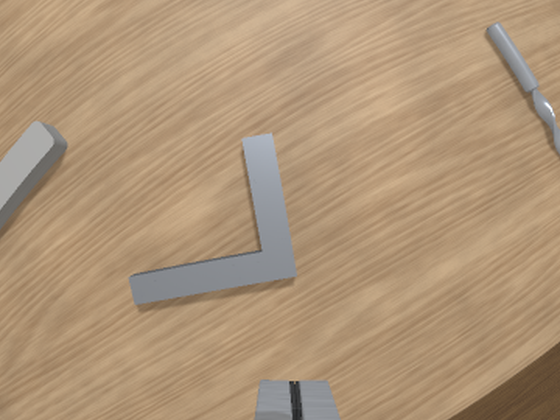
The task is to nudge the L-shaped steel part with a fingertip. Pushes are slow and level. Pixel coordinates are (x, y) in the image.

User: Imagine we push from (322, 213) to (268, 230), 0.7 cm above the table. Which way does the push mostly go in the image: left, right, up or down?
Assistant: left

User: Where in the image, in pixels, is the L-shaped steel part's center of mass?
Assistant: (233, 242)

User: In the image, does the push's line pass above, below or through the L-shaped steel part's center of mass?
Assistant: Through it

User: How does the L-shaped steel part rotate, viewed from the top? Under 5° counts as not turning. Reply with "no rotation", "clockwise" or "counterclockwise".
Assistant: no rotation
